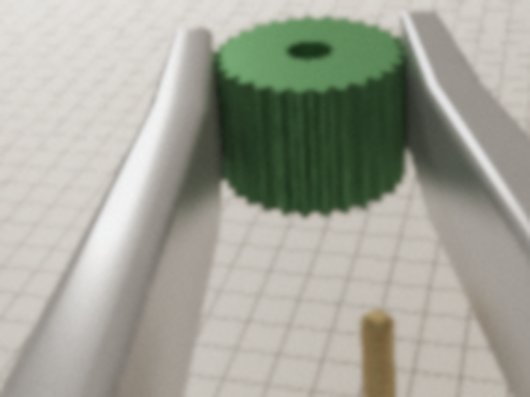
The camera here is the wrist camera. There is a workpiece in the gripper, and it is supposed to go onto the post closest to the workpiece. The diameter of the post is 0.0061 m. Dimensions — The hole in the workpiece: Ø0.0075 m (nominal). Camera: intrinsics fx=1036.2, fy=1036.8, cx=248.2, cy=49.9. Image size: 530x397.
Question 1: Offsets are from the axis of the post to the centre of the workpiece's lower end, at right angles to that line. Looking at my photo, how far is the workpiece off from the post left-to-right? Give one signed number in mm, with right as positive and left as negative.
-9.3 mm
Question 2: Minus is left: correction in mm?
9.3 mm
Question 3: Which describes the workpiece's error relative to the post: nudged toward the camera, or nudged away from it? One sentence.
It's nudged away from the camera.
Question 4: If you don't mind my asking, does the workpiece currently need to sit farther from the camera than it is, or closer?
closer
